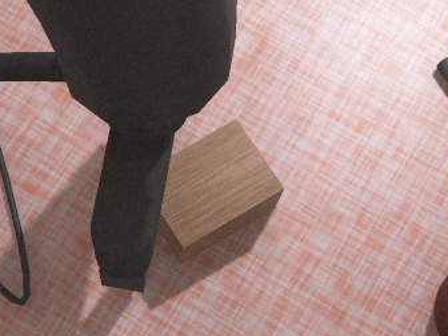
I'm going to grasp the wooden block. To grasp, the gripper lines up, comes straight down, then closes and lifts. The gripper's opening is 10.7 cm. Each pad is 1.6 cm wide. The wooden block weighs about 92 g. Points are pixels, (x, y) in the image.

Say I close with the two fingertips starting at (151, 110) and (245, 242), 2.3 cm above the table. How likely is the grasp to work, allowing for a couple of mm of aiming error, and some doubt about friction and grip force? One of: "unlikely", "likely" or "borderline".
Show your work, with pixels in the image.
Way in: clear.
The fingers overlap it by 1.5 cm from their tips.
Width at the pads: 5.4 cm
Once gripped, the pads press on it head-on.
Weight: about 92 g
Center of mass: (208, 192), 0.0 cm horizontally from the middle of where it's gripped
The pads can hold that.
Answer: likely
